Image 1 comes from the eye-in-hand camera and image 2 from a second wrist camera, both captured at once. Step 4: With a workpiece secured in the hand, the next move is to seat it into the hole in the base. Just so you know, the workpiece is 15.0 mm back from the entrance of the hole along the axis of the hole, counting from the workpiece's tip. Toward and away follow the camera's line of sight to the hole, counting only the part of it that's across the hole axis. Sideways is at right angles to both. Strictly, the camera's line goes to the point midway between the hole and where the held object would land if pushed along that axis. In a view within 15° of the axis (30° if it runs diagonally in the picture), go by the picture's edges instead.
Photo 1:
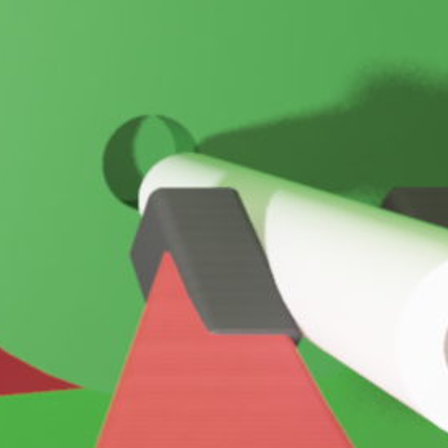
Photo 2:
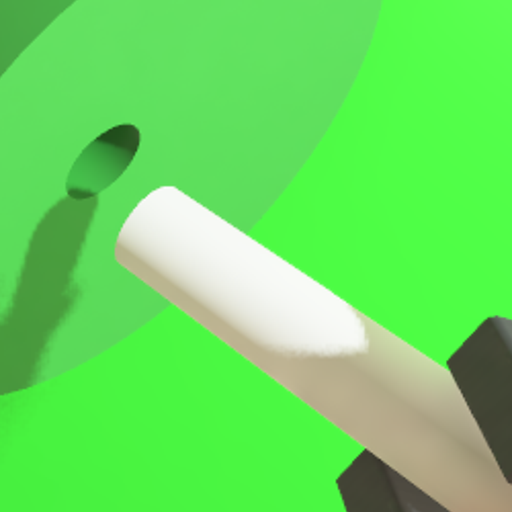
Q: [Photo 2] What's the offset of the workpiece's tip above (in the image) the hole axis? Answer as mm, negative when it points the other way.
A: -2.4
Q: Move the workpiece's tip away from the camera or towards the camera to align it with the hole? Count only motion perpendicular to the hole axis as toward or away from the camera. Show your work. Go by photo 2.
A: Photo 2: tip at (147, 226), hole at (103, 162)
Photo 1: tip at (189, 201), hole at (151, 163)
Let g be the gap along the axis, d the offset away from photo 2's camera, and s the offset downward in photo 2
s ≈ 2.4 mm
In photo 2 it looks 11.9 mm out along the axis: 0.88 g + 0.47 d = 11.9
In photo 1 it looks 3.1 mm across the axis (down is positive): -0.98 d + 0.19 s = 3.1
Solving: g = 15.0 mm, d = -2.7 mm
Answer: Away
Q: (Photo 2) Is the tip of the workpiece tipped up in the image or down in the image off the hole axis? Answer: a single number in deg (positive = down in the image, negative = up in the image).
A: 8
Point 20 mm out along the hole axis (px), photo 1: (200, 183)
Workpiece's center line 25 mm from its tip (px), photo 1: (238, 224)
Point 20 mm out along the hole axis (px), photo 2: (184, 240)
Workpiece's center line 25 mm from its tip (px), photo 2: (276, 317)
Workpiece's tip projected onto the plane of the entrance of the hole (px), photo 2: (87, 167)
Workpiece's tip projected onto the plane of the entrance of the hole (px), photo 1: (153, 185)
